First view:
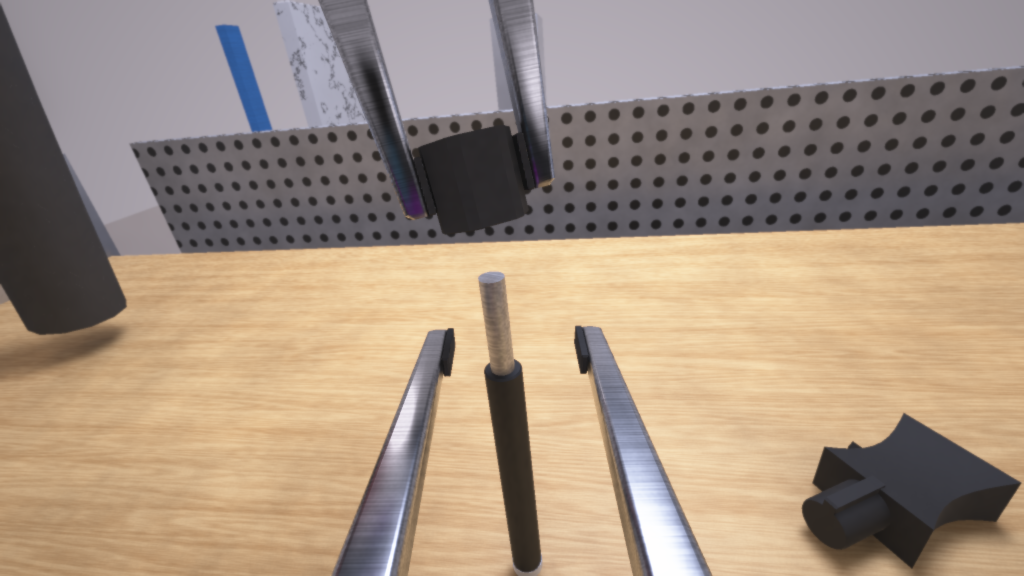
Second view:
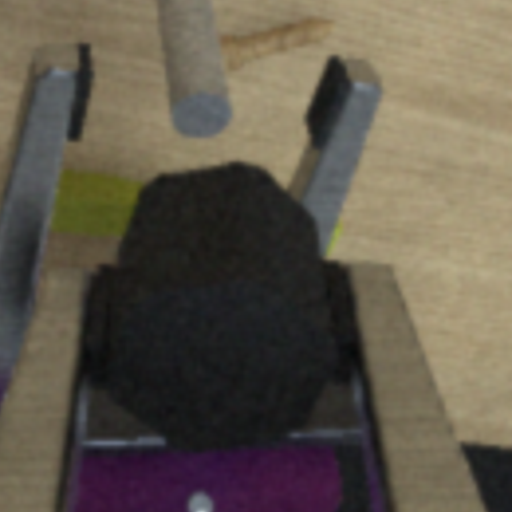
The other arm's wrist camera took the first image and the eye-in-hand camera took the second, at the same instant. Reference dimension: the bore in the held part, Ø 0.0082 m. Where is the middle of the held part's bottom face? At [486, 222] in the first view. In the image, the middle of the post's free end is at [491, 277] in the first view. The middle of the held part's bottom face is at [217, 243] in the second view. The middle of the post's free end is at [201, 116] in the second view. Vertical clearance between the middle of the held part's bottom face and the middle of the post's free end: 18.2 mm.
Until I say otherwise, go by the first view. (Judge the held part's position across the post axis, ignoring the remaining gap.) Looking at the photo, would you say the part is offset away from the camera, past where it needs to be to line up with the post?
No

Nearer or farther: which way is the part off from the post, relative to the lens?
Nearer

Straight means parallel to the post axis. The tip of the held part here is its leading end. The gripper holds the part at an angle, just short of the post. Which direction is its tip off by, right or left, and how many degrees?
Right, 7.3 degrees

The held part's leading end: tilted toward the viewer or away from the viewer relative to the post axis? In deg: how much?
Toward, 12.2°

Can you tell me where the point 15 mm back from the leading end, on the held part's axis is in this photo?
[471, 165]

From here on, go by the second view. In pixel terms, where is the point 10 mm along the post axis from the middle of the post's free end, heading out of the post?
[210, 171]

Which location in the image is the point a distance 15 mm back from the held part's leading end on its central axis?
[219, 324]

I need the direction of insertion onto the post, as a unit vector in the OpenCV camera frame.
[-0.11, -0.70, 0.71]

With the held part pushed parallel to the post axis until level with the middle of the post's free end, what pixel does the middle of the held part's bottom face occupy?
[202, 139]

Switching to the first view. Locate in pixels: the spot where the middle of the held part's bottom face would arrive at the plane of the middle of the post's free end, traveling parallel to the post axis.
[494, 282]

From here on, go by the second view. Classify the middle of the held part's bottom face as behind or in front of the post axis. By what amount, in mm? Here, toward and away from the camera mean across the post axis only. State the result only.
Behind, 4 mm
